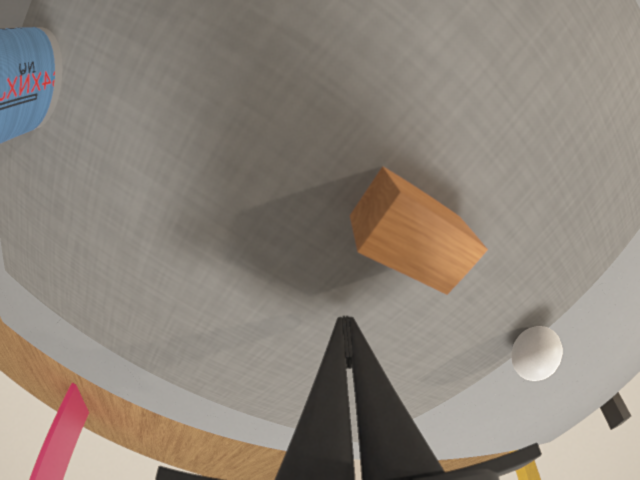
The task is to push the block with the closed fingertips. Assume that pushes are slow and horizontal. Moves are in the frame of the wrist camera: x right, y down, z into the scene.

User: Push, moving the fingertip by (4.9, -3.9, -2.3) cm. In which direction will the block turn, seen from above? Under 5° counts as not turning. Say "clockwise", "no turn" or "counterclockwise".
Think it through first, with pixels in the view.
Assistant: The push goes from (344, 322) to (465, 239).
In the view, it goes mostly right.
The center of mass is at (417, 231).
The push's line passes below the center of mass.
Pushing right, below the center of mass, turns it counterclockwise.
Answer: counterclockwise

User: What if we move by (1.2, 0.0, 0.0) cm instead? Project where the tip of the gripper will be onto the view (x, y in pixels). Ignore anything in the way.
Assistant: (370, 321)
